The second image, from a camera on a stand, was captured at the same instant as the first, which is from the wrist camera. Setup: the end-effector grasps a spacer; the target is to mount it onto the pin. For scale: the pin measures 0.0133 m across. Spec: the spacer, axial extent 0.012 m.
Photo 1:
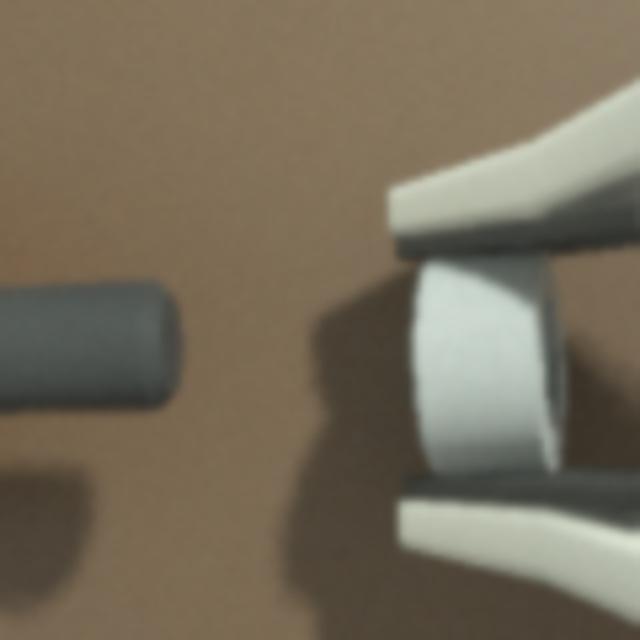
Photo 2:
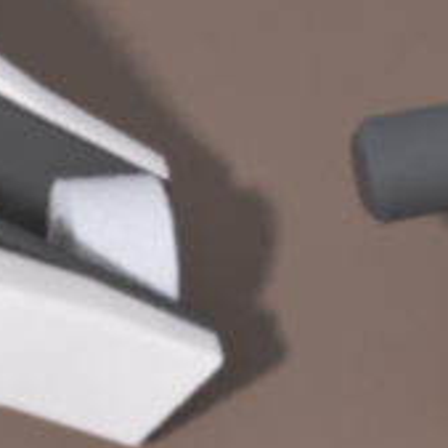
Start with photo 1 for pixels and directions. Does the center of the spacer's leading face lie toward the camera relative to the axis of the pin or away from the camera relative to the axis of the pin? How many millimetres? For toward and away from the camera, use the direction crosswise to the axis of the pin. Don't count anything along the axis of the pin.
away, 12 mm

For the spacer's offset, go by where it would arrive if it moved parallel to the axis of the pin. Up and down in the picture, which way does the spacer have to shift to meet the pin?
Up

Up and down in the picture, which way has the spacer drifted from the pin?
Down

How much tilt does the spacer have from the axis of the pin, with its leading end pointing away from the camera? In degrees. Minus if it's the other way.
+9

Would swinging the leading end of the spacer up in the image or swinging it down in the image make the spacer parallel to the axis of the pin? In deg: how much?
0°
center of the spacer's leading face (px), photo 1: (437, 366)
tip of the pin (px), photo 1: (172, 344)
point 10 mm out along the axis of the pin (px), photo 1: (272, 340)
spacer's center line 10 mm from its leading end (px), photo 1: (531, 362)
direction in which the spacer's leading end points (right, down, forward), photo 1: [-0.91, 0.06, 0.42]
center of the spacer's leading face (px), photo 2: (158, 264)
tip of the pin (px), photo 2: (361, 173)
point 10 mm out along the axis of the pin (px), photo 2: (282, 188)
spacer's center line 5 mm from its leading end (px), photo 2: (119, 267)
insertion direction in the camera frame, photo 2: [0.97, -0.17, 0.15]
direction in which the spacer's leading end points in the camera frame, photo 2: [0.96, -0.05, 0.26]
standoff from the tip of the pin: 26 mm
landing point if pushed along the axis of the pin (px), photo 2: (354, 227)
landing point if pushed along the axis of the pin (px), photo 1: (199, 375)

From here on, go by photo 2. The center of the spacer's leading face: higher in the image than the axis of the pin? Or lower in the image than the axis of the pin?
lower

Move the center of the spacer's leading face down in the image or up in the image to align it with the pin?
up

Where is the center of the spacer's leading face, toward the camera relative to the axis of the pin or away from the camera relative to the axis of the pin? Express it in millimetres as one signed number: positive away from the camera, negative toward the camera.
+11

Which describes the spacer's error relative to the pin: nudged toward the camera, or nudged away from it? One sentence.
It's nudged away from the camera.
